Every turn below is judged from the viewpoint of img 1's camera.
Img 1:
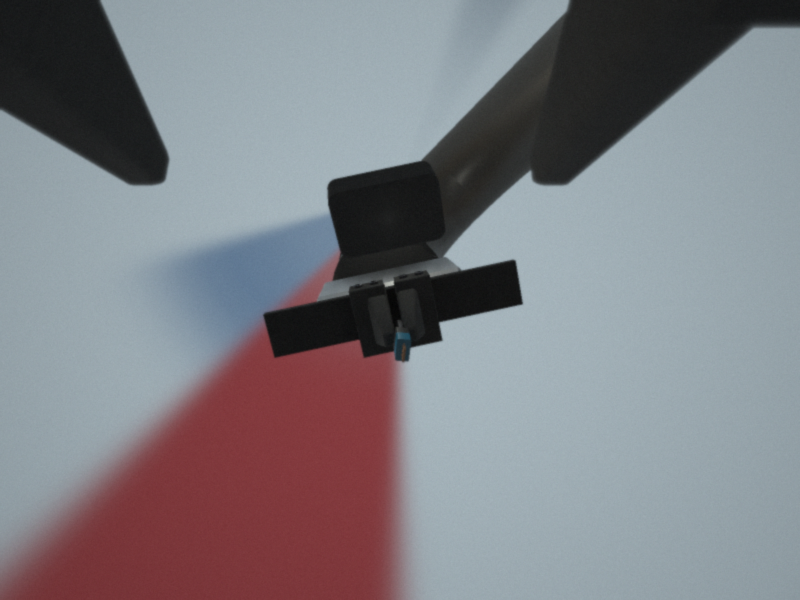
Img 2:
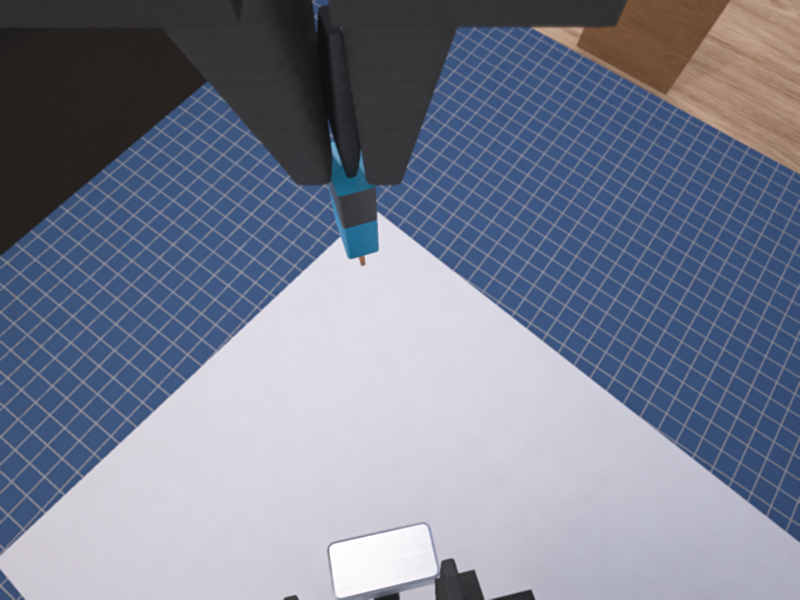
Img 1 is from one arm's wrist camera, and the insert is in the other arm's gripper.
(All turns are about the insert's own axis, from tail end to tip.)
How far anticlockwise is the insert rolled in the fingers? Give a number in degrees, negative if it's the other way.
-18
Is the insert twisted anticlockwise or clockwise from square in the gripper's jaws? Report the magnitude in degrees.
clockwise, 18°
